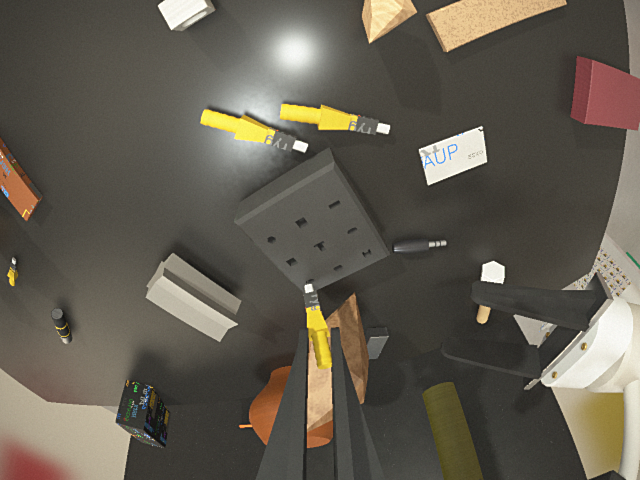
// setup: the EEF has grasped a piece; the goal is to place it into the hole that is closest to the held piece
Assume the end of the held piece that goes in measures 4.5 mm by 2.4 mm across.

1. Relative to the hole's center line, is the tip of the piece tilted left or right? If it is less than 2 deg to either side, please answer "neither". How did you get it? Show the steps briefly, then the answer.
Tip at [308, 285]
50 mm back along its center line: [325, 365]
If it were straight, that would be at [314, 367]
The difference has a component of 10.6 px right
At about 2.27 px/mm, that's 10.6 / 2.27 = 4.7 mm
Its tail end leans asin(4.7 / 50) = 5° that way, so its tip points left
Answer: left

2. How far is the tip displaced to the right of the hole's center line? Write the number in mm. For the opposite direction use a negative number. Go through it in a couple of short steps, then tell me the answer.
Tip at [308, 285], hole at [310, 281]
Gap along the axis ≈ 2.8 mm
Pushed straight in, it lands at [308, 282]
Its miss has a component of 2.1 px left
Scale that way ≈ 1.78 px/mm
Offset = 2.1 / 1.78 = 1.2 mm
Answer: -1.2

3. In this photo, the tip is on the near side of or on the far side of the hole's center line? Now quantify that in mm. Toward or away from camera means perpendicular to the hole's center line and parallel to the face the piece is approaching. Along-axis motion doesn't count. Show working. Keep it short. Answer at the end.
Tip at [308, 285], hole at [310, 281]
Gap along the axis ≈ 2.8 mm
Pushed straight in, it lands at [308, 282]
Its miss has a component of 0.6 px to the far side
Scale that way ≈ 1.23 px/mm
Offset = 0.6 / 1.23 = 0.5 mm
Answer: far side, 0.5 mm

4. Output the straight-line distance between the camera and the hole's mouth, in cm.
16.0 cm

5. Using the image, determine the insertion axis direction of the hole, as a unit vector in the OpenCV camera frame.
[-0.08, -0.61, 0.79]

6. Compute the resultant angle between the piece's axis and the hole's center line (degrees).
5 deg
